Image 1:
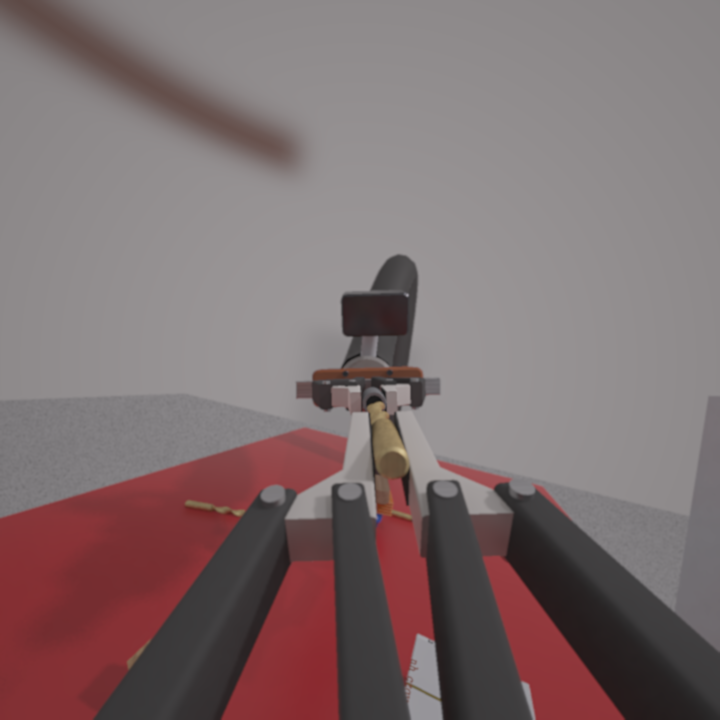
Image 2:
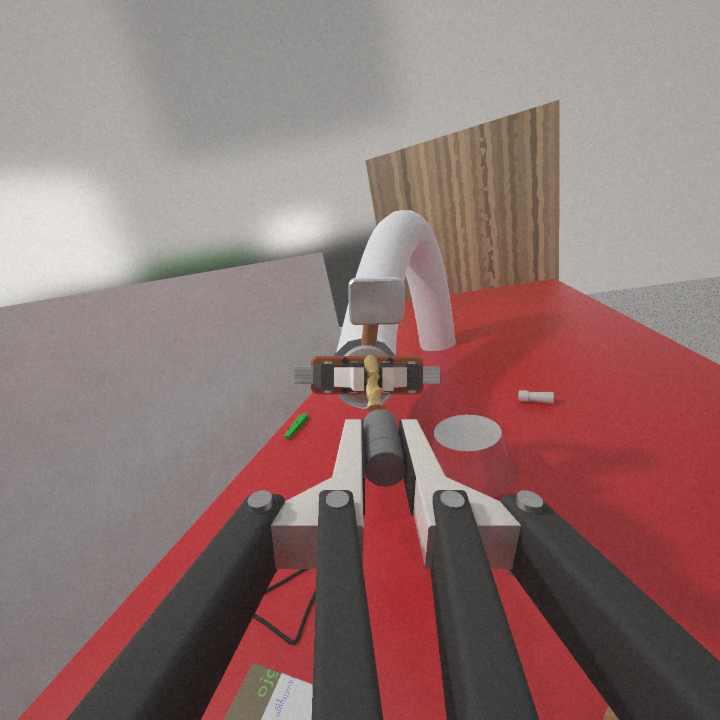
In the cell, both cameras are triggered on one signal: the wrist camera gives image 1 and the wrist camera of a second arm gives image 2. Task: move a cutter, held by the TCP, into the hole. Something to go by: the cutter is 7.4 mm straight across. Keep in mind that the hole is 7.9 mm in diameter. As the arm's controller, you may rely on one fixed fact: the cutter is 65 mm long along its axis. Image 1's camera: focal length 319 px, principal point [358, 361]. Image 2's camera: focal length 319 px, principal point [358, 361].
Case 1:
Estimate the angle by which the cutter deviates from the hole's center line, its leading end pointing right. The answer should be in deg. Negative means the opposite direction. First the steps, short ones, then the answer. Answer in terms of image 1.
Leading end at [375, 407]
50 mm back along its center line: [386, 443]
If it were straight, that would be at [386, 434]
The difference has a component of 0.9 px right
At about 3.79 px/mm, that's 0.9 / 3.79 = 0.2 mm
Its tail end leans asin(0.2 / 50) = 0° that way
Final answer: 0
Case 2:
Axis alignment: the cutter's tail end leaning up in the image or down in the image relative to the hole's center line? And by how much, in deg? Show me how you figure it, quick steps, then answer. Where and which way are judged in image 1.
Leading end at [375, 407]
50 mm back along its center line: [386, 443]
If it were straight, that would be at [386, 434]
The difference has a component of 9.3 px down in the image
At about 3.79 px/mm, that's 9.3 / 3.79 = 2.5 mm
Its tail end leans asin(2.5 / 50) = 3° that way, so its leading end points up in the image
Final answer: Down, 3°
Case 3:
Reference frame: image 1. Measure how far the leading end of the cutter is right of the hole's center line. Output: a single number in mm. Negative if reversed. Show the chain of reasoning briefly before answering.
Leading end at [375, 407], hole at [374, 403]
Gap along the axis ≈ 11.2 mm
Pushed straight in, it lands at [374, 404]
Its miss has a component of 0.3 px right
Scale that way ≈ 2.2 px/mm
Offset = 0.3 / 2.2 = 0.1 mm
Final answer: 0.1
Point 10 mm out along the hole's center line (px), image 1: [375, 406]
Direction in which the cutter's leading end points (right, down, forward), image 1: [0.00, -0.05, 1.00]
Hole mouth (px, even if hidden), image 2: [379, 423]
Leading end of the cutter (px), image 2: [377, 408]
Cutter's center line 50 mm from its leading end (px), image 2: [371, 368]
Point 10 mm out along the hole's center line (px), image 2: [378, 409]
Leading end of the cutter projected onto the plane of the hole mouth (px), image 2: [379, 424]
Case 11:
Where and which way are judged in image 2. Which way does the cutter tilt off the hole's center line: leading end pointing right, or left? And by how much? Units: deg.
Right, 1°
